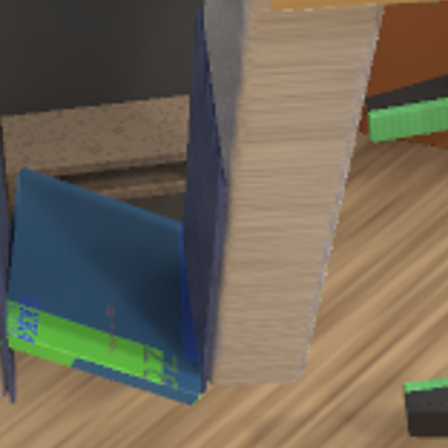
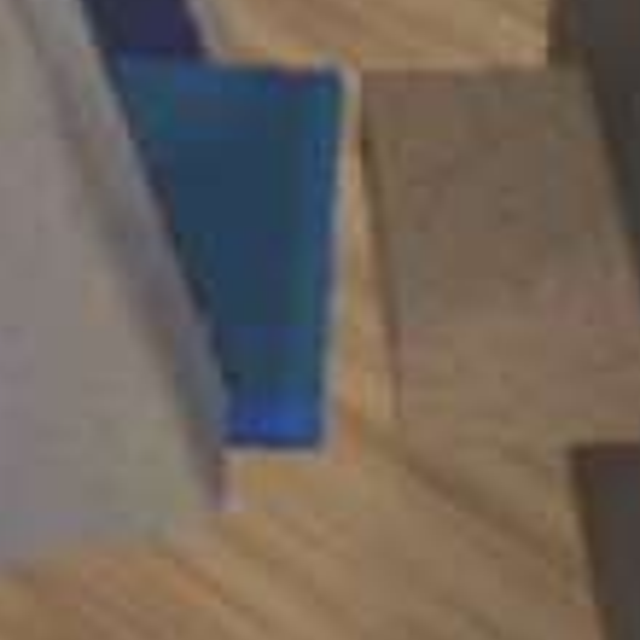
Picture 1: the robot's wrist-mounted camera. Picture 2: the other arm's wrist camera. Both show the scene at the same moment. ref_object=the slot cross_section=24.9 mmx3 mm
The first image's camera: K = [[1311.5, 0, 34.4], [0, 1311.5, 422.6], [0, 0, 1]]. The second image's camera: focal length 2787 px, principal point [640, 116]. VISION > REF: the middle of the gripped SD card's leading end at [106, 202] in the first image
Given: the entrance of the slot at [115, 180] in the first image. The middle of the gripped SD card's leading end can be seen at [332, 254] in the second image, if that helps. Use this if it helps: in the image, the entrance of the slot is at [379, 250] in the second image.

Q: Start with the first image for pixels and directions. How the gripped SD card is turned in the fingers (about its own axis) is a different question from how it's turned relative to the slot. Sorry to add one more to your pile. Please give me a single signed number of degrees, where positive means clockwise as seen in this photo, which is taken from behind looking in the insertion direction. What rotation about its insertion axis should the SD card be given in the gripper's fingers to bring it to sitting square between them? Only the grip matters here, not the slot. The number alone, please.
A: -24.5
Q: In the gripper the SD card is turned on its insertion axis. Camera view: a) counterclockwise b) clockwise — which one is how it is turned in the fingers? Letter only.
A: b
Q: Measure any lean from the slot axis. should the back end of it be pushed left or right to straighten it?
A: right
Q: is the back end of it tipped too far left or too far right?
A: left
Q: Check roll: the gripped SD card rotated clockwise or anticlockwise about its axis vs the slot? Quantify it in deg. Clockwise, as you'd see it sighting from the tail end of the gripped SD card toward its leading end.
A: Clockwise, 26.0°
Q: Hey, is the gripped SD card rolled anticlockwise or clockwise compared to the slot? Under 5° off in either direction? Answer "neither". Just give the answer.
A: Clockwise
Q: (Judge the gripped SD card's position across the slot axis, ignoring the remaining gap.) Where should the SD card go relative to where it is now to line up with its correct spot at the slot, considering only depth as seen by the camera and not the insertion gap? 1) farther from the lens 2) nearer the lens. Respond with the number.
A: 2
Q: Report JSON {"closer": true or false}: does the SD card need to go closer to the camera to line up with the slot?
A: {"closer": true}
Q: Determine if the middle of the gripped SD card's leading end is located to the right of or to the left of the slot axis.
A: Left
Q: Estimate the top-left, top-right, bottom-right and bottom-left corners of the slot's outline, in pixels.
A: [19, 182], [210, 159], [210, 179], [22, 201]
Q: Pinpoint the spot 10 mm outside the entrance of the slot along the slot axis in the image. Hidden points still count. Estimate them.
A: [124, 225]
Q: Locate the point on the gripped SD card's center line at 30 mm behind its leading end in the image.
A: [101, 358]
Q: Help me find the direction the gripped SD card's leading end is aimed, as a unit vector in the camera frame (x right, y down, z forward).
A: [0.06, -0.71, 0.70]
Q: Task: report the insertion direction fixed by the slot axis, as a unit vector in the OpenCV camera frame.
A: [-0.07, -0.69, 0.72]
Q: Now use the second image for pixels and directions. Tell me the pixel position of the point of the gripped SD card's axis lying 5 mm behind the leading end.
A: [246, 250]
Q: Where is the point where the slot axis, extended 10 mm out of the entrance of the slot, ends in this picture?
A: [206, 255]
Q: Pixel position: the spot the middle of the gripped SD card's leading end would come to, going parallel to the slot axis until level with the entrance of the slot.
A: [376, 252]
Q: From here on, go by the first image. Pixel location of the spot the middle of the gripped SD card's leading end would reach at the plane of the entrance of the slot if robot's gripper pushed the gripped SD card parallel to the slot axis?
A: [104, 191]
